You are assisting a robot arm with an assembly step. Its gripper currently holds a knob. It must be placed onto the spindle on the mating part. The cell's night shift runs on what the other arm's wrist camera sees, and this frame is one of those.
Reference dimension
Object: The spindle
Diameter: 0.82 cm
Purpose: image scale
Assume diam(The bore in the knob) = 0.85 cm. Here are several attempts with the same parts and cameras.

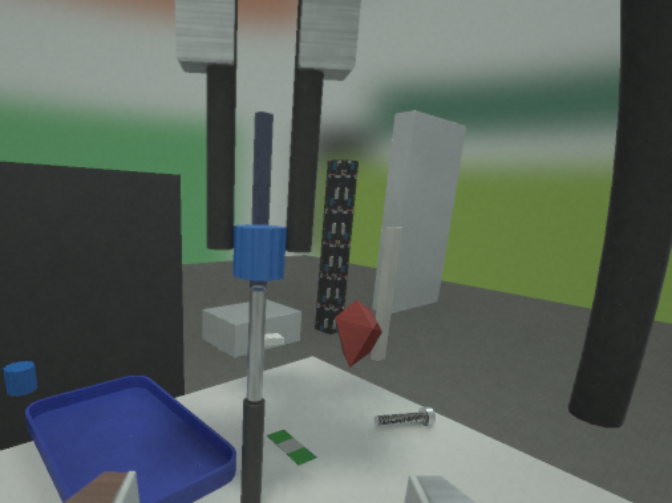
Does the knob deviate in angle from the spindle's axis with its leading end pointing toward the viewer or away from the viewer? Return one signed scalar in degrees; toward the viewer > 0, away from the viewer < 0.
0
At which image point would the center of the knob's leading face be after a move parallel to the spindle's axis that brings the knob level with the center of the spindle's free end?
(258, 286)

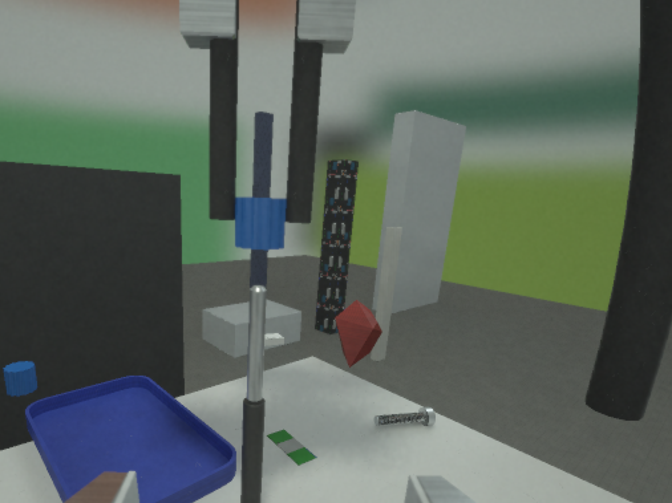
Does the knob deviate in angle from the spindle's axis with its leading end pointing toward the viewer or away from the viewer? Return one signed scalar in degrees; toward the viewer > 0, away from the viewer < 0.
0
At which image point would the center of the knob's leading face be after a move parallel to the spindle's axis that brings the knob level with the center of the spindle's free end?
(258, 282)

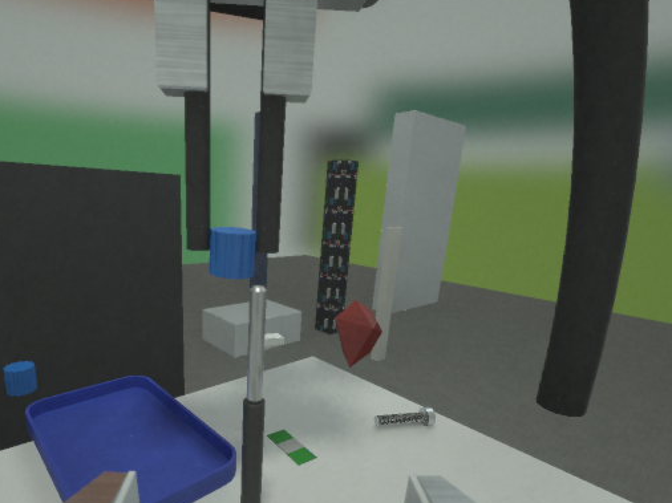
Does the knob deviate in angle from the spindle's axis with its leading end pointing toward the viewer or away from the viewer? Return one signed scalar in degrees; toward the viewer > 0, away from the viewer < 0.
-4
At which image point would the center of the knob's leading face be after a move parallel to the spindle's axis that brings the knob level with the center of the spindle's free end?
(231, 275)

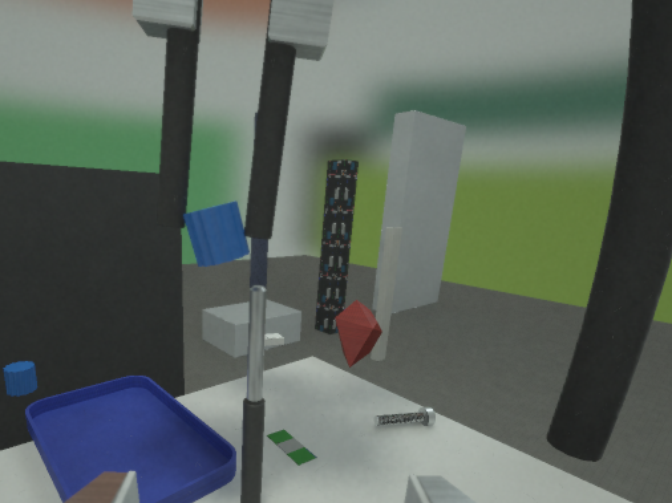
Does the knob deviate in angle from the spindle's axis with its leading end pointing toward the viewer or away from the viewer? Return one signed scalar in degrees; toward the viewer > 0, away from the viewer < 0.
0
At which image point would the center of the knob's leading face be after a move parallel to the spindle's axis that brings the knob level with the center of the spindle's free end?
(223, 288)
